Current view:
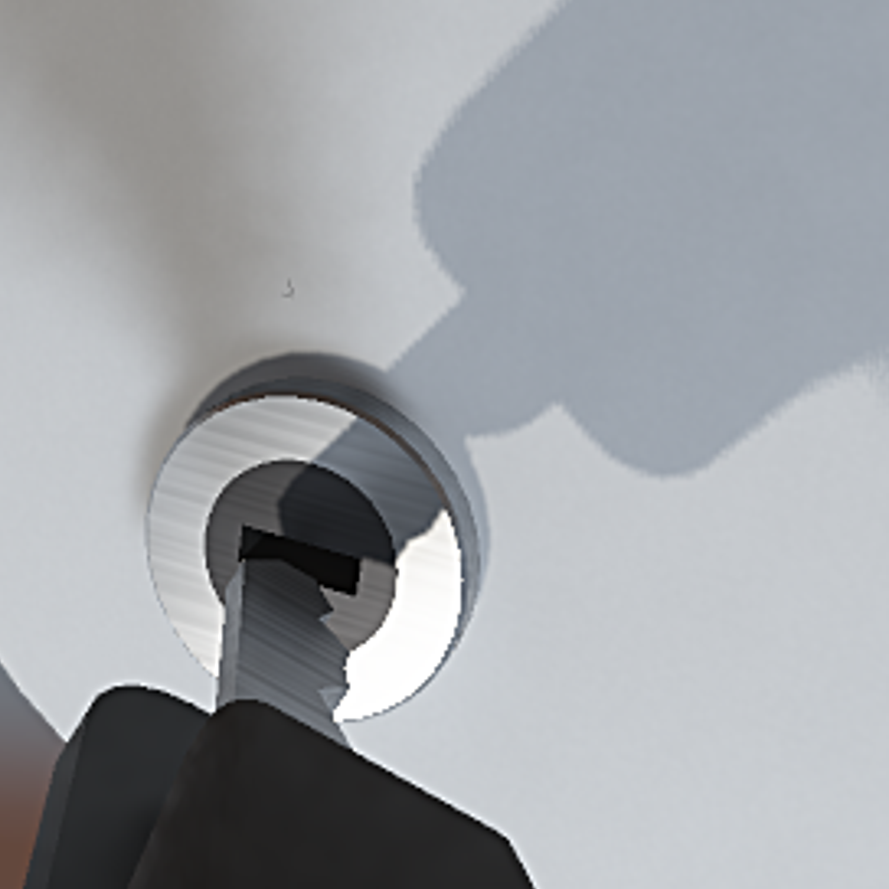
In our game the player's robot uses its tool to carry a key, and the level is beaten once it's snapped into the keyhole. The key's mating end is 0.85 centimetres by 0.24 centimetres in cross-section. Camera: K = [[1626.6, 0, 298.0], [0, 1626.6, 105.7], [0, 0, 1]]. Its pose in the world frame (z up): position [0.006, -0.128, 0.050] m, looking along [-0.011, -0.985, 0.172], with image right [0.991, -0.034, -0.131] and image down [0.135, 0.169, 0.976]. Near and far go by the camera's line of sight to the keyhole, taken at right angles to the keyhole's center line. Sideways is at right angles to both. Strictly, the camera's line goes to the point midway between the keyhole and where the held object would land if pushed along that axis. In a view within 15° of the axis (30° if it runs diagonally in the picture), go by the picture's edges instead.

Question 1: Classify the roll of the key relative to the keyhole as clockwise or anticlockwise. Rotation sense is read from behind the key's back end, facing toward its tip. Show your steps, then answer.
Across its tip, its midline runs from [274, 574] to [305, 592]
Matched to the keyhole, that would run from [271, 581] to [308, 586]
So it's rolled about 24° clockwise
Answer: Clockwise
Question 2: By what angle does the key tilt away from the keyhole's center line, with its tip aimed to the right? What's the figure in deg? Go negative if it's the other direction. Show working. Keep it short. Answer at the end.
Tip at [289, 583]
10 mm back along its center line: [289, 657]
If it were straight, that would be at [233, 645]
The difference has a component of 49.0 px to the right
At about 16.14 px/mm, that's 49.0 / 16.14 = 3.0 mm
Its back end leans asin(3.0 / 10) = 17° that way, so its tip points to the left
Answer: -17
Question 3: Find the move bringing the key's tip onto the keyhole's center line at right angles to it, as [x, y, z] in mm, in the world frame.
[-0.1, 0.0, -1.1]
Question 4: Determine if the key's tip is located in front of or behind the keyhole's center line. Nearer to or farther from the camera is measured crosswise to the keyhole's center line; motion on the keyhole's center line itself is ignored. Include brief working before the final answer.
Tip at [289, 583], keyhole at [299, 560]
Gap along the axis ≈ 1.7 mm
Pushed straight in, it lands at [298, 574]
Its miss has a component of 10.7 px away from the viewer
Scale that way ≈ 12.54 px/mm
Offset = 10.7 / 12.54 = 0.9 mm
Answer: Behind
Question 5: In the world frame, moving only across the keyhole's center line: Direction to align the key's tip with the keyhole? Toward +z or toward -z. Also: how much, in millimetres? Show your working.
Move to the right ≈ -0.6 mm, along [0.81, 0.27, 0.52]
Move away from the viewer ≈ -0.9 mm, along [-0.50, -0.17, 0.85]
z: -0.6 × 0.52 + -0.9 × 0.85 = -1.1 mm
Answer: 1.1 mm -z
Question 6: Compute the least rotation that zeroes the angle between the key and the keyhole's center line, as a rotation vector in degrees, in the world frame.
[0, 0, 21]
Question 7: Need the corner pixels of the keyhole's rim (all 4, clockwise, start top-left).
[242, 524], [362, 558], [356, 597], [237, 561]
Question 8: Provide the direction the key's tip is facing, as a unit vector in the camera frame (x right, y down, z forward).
[0.00, -0.18, 0.98]
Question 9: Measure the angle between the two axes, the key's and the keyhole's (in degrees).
21
